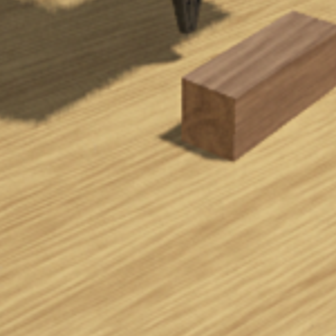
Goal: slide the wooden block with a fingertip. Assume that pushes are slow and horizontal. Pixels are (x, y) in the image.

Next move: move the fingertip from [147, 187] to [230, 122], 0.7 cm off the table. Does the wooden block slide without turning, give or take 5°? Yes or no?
Yes

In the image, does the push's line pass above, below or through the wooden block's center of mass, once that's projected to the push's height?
Through it

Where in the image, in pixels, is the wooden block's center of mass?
[264, 81]

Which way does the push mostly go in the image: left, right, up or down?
right
